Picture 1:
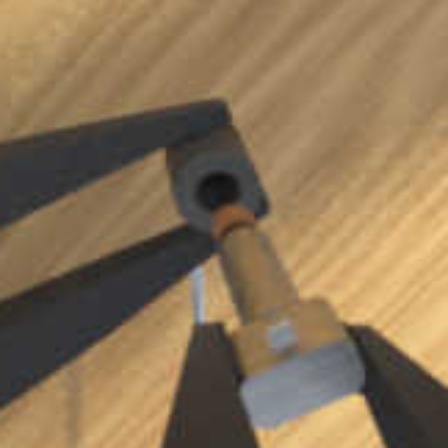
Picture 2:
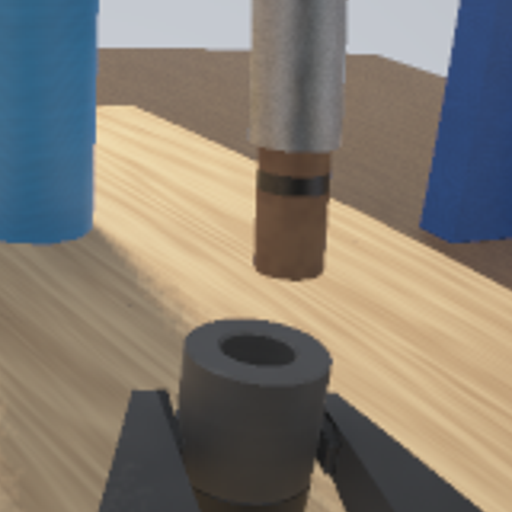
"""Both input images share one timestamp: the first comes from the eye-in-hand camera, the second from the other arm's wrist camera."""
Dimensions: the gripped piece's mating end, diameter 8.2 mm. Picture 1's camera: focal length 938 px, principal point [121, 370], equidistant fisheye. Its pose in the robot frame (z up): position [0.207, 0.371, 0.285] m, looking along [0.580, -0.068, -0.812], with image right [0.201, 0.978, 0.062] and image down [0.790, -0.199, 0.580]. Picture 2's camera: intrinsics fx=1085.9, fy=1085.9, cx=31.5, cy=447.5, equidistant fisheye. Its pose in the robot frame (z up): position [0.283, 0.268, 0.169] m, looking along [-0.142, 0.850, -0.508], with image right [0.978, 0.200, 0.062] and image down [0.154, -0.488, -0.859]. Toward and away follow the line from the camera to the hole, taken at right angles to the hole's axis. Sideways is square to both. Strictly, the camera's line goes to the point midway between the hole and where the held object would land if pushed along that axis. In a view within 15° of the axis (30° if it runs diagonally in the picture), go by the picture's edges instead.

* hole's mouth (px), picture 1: [218, 193]
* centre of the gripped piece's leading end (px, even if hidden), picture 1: [232, 223]
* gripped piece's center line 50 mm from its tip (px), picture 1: [287, 350]
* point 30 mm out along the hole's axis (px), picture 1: [241, 263]
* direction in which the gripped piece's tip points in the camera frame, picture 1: [-0.05, -0.50, 0.87]
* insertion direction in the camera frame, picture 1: [-0.04, -0.56, 0.83]
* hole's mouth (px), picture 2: [258, 347]
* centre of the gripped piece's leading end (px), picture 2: [288, 269]
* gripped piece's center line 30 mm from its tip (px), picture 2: [299, 5]
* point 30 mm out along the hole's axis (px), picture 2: [288, 95]
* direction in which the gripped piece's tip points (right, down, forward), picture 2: [0.03, 0.88, 0.48]
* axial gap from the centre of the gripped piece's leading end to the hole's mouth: 9.7 mm
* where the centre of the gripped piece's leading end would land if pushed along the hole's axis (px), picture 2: [278, 346]
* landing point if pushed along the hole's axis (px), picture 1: [225, 203]
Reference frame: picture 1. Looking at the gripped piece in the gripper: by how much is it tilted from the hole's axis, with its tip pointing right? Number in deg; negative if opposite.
-2
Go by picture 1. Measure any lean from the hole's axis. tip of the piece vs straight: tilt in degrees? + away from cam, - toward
+4°
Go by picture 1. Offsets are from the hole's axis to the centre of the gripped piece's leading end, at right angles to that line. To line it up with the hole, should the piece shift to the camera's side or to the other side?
the camera's side
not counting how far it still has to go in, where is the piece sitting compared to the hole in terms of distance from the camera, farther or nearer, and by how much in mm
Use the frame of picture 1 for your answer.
farther, 2.4 mm
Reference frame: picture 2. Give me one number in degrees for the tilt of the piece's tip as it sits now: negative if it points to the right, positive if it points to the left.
-4°
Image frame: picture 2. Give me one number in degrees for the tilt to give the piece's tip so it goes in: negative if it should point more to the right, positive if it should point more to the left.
+4°
